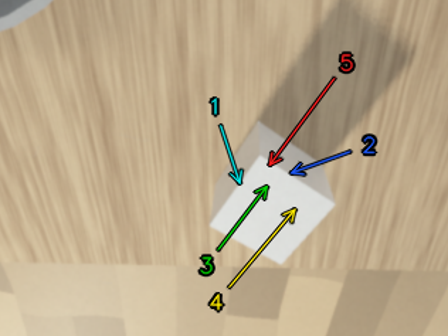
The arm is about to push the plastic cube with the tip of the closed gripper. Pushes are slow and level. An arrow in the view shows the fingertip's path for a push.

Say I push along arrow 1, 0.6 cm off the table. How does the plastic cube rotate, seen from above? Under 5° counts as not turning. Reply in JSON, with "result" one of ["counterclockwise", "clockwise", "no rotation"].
{"result": "counterclockwise"}
